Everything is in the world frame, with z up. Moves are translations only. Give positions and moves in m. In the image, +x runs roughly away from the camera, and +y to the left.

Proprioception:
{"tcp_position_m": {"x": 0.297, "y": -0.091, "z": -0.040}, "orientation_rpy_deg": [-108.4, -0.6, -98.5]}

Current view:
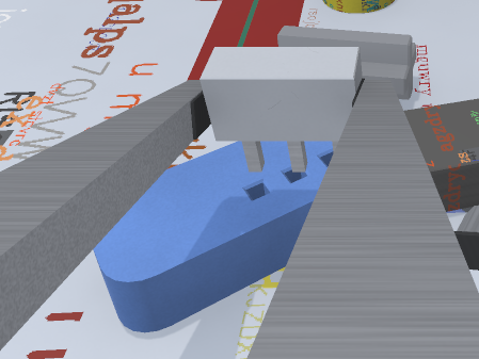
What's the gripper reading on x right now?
0.297 m
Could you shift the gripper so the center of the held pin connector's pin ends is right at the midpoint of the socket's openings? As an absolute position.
{"x": 0.308, "y": -0.088, "z": -0.052}
